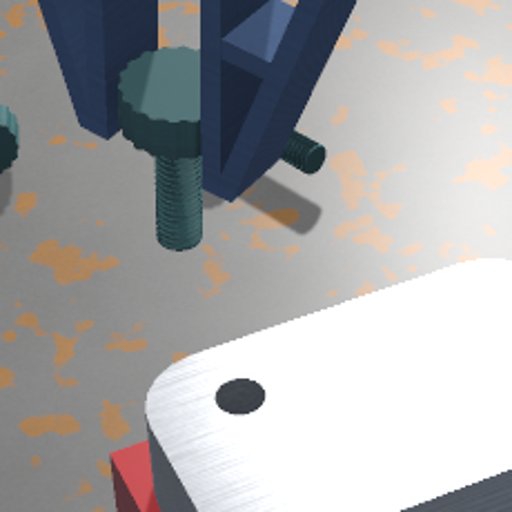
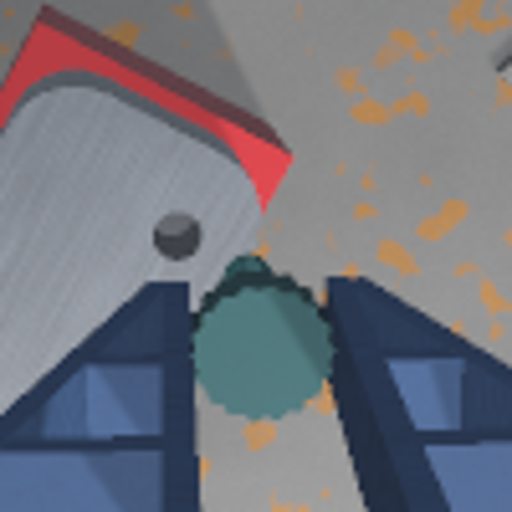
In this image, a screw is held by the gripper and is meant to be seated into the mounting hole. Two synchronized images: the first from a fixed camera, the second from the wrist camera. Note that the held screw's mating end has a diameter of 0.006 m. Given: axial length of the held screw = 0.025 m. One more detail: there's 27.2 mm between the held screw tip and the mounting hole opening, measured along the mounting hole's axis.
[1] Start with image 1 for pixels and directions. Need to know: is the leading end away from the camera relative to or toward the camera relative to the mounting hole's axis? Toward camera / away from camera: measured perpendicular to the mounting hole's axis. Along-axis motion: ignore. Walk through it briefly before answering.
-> Image 1: leading end at (179, 236), mounting hole at (240, 396)
Image 2: leading end at (247, 277), mounting hole at (177, 236)
Let g be the gap along the axis, d the offset away from image 1's camera, and s the offset to the right in image 1
s ≈ -6.3 mm
In image 1 it looks 20.6 mm out along the axis: 0.69 g + 0.72 d + 0.01 s = 20.6
In image 2 it looks 6.7 mm out along the axis: 0.27 g + 0.86 d + 0.44 s = 6.7
Solving: g = 27.4 mm, d = 2.4 mm
Final answer: Away
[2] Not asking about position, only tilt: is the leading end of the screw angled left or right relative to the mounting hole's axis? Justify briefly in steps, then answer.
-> Leading end at (179, 236)
20 mm back along its center line: (178, 114)
If it were straight, that would be at (168, 112)
The difference has a component of 10.1 px right
At about 8.37 px/mm, that's 10.1 / 8.37 = 1.2 mm
Its back end leans asin(1.2 / 20) = 3° that way, so its leading end points left
Final answer: Left
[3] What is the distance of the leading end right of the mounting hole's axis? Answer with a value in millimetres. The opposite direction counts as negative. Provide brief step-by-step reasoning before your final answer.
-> Leading end at (179, 236), mounting hole at (240, 396)
Gap along the axis ≈ 27.2 mm
Pushed straight in, it lands at (192, 386)
Its miss has a component of 47.2 px left
Scale that way ≈ 7.49 px/mm
Offset = 47.2 / 7.49 = 6.3 mm
Final answer: -6.3
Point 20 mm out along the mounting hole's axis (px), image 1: (233, 287)
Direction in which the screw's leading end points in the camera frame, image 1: [-0.06, 0.73, 0.68]
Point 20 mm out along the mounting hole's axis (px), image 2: (188, 279)
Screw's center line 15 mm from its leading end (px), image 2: (256, 321)
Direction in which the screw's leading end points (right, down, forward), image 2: [0.01, -0.26, 0.97]
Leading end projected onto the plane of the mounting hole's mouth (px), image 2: (224, 219)
